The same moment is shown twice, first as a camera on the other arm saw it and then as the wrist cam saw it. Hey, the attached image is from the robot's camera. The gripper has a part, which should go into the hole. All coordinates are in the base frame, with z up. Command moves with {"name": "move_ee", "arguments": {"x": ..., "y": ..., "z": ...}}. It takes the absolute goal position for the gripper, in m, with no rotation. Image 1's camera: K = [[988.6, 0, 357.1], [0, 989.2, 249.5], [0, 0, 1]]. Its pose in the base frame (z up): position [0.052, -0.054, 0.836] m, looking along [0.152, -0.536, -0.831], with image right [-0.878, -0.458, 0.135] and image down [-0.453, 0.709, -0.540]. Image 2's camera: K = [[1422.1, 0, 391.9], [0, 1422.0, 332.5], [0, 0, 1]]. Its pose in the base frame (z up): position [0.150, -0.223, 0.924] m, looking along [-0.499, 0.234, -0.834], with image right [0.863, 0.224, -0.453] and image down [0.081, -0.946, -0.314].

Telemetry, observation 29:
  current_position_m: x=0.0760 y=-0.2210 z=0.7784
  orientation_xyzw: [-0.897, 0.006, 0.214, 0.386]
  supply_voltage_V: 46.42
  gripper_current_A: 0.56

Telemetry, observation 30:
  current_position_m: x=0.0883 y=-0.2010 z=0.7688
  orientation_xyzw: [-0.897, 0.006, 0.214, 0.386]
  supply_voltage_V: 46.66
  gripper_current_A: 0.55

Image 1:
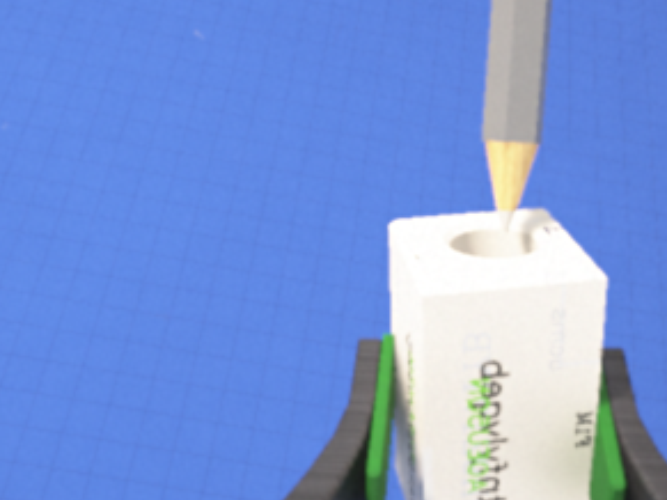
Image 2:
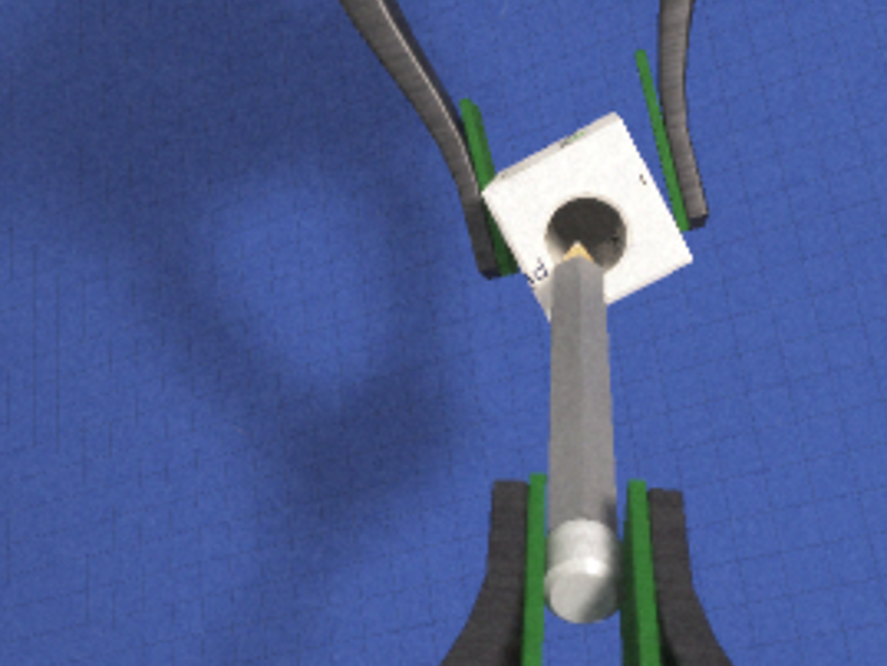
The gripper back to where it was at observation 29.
{"name": "move_ee", "arguments": {"x": 0.0760, "y": -0.2210, "z": 0.7784}}
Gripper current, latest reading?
0.55 A
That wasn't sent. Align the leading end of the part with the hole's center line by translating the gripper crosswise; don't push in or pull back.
{"name": "move_ee", "arguments": {"x": 0.0896, "y": -0.2000, "z": 0.7687}}
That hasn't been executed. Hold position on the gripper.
{"name": "move_ee", "arguments": {"x": 0.0883, "y": -0.2010, "z": 0.7688}}
